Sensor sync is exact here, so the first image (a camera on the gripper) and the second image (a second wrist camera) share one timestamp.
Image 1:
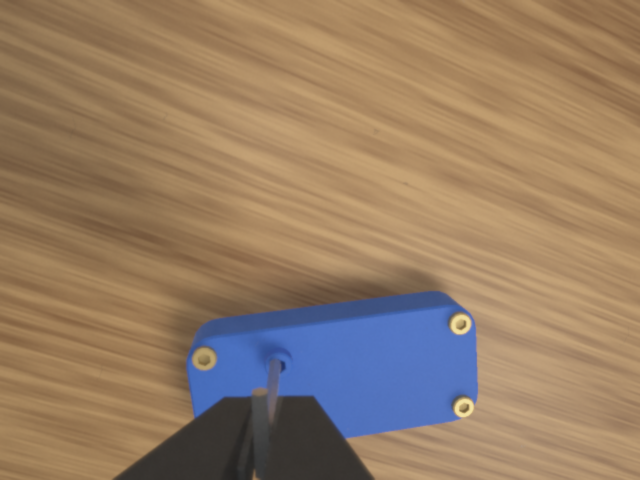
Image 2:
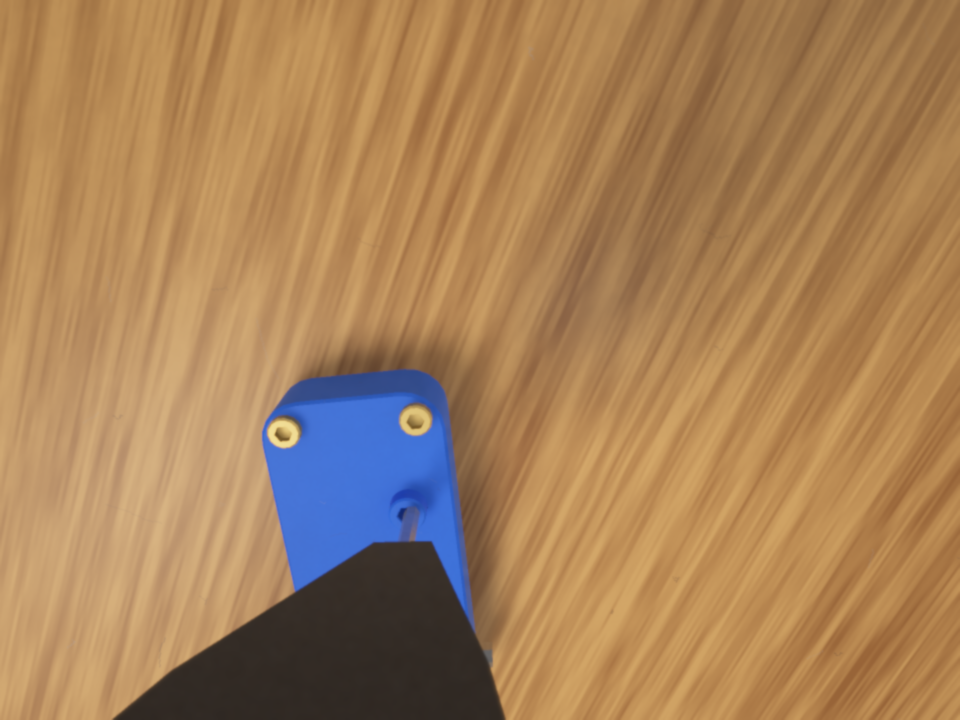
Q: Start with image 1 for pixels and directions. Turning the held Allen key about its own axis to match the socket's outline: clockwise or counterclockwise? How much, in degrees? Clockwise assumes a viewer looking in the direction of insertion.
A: 4 degrees counterclockwise
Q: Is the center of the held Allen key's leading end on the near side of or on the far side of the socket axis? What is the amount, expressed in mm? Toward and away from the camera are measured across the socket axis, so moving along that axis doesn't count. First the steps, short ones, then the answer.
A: Image 1: tip at (275, 363), socket at (278, 366)
Image 2: tip at (412, 512), socket at (407, 515)
Let g be the gap along the axis, d the offset away from image 1's camera, and s the offset to the right in image 1
s ≈ -0.8 mm
In image 1 it looks -0.9 mm out along the axis: 0.43 g + 0.9 d + 0.01 s = -0.9
In image 2 it looks 0.9 mm across the axis (right is positive): -0.97 d + 0.23 s = 0.9
Solving: g = 0.3 mm, d = -1.1 mm
Answer: 1.1 mm to the near side
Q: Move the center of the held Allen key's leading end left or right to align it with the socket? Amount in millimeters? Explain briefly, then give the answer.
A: Tip at (275, 363), socket at (278, 366)
Gap along the axis ≈ 0.3 mm
Pushed straight in, it lands at (275, 363)
Its miss has a component of 3.1 px left
Scale that way ≈ 3.71 px/mm
Offset = 3.1 / 3.71 = 0.8 mm
Answer: 0.8 mm right
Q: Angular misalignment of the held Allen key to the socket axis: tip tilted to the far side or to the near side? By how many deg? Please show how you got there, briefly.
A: Tip at (275, 363)
30 mm back along its center line: (267, 425)
If it were straight, that would be at (279, 424)
The difference has a component of 0.5 px to the far side
At about 4.28 px/mm, that's 0.5 / 4.28 = 0.1 mm
Its tail end leans asin(0.1 / 30) = 0° that way
Answer: 0 degrees
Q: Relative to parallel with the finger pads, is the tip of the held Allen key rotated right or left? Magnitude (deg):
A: 2 degrees left
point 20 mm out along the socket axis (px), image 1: (281, 404)
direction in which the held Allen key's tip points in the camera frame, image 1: [-0.04, -0.20, 0.98]
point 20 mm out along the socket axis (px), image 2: (396, 577)
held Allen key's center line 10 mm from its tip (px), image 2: (407, 537)
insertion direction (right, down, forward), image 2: [-0.01, -0.32, 0.95]
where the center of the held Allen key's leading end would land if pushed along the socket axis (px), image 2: (412, 511)
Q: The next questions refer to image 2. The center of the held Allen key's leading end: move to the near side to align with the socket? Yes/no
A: no
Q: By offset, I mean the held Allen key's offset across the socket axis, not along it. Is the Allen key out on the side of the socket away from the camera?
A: No
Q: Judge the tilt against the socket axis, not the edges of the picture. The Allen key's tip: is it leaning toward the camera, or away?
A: away
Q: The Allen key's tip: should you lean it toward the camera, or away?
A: toward
